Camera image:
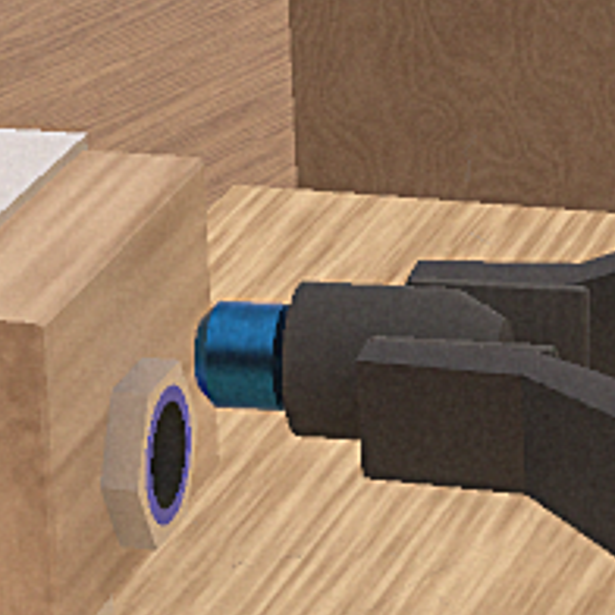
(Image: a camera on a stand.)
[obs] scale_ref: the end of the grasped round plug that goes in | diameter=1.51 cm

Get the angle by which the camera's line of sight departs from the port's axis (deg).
72°
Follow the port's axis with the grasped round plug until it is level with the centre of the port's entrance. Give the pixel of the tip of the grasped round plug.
(163, 349)
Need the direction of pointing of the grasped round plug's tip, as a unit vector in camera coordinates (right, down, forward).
[-0.92, -0.01, 0.39]
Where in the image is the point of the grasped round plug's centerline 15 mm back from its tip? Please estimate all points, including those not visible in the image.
(307, 359)
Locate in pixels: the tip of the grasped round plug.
(203, 353)
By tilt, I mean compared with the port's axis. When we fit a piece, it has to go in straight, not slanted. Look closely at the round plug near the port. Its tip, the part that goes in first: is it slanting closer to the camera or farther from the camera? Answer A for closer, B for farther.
A
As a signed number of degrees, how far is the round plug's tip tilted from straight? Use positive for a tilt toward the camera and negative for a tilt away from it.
+3°
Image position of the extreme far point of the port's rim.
(185, 455)
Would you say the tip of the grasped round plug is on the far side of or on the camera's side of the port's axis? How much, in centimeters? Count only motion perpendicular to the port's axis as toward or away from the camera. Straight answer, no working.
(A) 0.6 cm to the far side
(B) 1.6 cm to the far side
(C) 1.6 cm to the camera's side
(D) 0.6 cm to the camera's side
D
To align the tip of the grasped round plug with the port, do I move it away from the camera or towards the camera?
Away
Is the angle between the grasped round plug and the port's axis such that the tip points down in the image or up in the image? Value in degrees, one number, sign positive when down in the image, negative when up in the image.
2
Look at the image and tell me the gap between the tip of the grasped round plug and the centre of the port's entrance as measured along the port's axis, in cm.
0.6 cm
